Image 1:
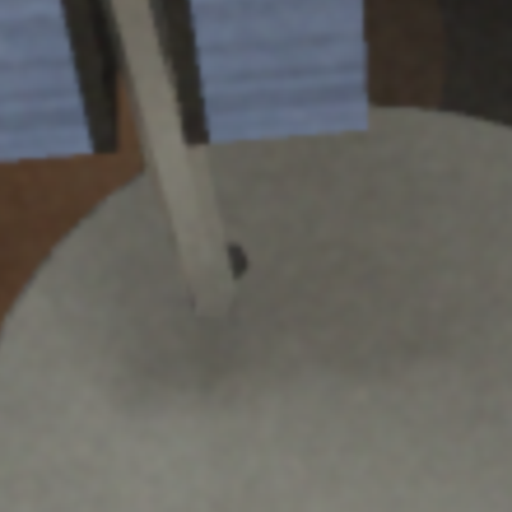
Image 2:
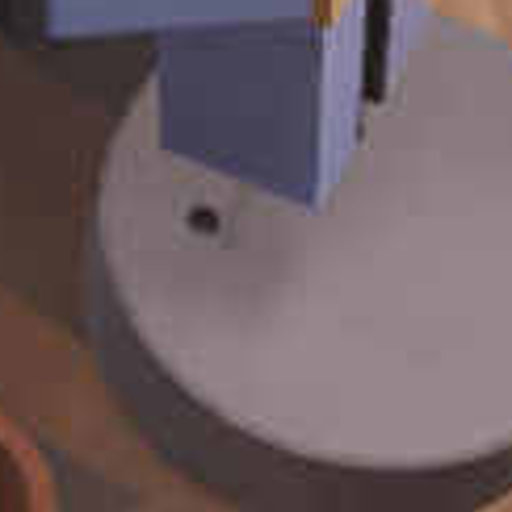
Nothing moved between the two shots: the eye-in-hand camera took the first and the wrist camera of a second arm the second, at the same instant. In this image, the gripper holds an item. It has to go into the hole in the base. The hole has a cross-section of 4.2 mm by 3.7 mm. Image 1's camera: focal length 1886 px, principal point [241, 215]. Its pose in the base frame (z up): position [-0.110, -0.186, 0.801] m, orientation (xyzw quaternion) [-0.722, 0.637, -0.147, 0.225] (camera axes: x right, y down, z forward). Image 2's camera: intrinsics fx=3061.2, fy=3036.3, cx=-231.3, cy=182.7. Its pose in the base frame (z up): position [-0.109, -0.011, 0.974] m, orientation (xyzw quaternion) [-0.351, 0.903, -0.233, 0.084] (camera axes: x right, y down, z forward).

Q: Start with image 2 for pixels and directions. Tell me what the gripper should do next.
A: Tilt the item's tail end 4.7 deg left and 2.1 deg to the far side, pivoting on its tip. Twist it 11.4 deg clockwise, as seen from its tail end. Shift the item 3.5 mm left and 1.7 mm to the far side. Then push it straight in.
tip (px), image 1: [211, 296]
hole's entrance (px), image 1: [223, 263]
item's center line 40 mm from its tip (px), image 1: [139, 18]
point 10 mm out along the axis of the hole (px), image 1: [211, 196]
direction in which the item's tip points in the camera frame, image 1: [0.09, 0.43, 0.90]
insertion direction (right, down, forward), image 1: [0.07, 0.51, 0.86]
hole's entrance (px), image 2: [203, 221]
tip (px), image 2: [231, 236]
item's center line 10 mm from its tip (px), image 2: [251, 198]
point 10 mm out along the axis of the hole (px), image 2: [215, 178]
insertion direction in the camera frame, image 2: [-0.01, 0.48, 0.88]
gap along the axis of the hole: 1.7 mm
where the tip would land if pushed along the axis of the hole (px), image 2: [229, 243]
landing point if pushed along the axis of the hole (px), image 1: [213, 307]
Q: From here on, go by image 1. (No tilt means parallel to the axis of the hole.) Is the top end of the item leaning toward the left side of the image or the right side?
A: Left side
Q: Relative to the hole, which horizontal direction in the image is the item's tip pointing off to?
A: Right
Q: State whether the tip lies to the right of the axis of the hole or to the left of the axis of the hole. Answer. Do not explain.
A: left
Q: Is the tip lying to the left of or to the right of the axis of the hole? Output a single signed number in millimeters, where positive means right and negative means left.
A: -1.4
